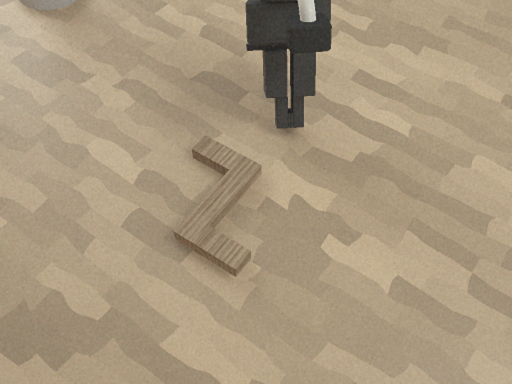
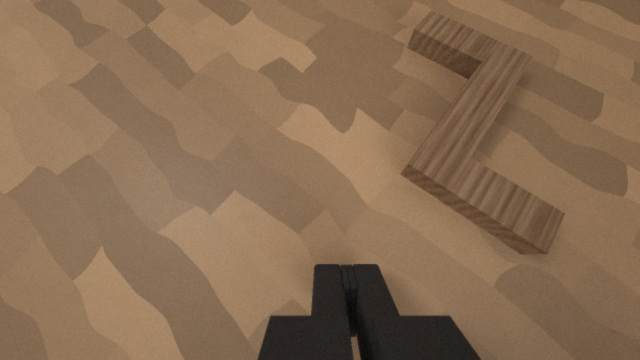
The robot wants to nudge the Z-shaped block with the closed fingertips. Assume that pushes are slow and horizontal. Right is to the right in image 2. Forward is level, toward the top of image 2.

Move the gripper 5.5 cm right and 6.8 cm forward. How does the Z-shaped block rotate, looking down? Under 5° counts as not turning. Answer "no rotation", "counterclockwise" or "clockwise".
no rotation

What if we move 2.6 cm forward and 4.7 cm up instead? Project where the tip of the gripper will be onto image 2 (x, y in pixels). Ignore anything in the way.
(357, 205)

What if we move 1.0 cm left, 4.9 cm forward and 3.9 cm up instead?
(324, 147)

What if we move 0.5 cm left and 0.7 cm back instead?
(336, 302)
